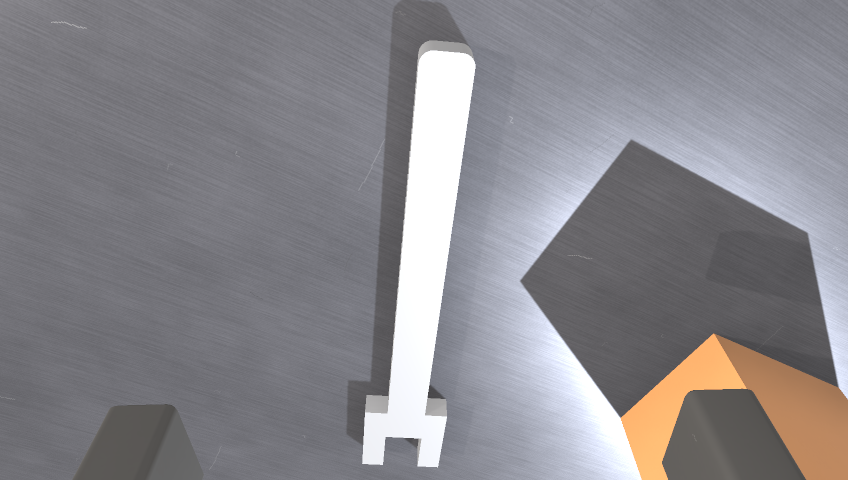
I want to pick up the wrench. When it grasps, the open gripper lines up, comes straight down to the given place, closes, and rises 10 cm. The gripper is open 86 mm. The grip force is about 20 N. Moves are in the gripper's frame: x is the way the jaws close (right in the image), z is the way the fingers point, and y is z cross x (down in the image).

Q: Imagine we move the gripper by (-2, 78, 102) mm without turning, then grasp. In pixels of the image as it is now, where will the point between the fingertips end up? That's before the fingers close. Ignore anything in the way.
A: (424, 341)

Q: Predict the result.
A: The fingers miss it, and close on air.

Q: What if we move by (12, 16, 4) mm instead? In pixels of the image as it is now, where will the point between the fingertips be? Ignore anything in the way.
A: (490, 468)

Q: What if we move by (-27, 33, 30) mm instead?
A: (325, 419)

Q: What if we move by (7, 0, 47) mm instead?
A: (455, 271)

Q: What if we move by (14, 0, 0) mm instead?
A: (509, 432)

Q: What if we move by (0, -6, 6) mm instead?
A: (430, 383)
